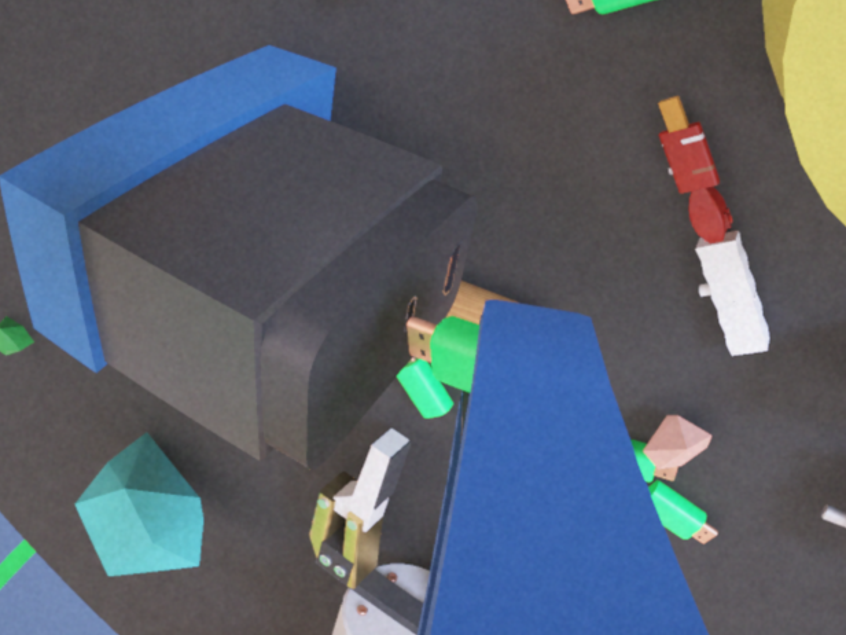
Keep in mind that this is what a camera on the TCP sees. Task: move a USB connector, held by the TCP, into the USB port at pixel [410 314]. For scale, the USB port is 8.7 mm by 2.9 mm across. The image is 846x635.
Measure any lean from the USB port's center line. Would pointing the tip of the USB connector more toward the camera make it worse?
No
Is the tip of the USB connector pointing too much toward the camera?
No
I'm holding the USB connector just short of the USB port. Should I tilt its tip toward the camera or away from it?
Toward the camera.
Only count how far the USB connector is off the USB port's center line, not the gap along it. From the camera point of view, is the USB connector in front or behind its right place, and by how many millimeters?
In front, 28.8 mm
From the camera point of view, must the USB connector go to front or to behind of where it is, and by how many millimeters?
To behind, 28.8 mm
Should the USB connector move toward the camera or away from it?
away
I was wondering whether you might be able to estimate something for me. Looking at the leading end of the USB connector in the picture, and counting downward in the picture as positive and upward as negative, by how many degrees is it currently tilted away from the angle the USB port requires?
+5°
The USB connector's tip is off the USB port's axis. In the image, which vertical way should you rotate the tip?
Up
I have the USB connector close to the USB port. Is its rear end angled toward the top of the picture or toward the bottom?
Top
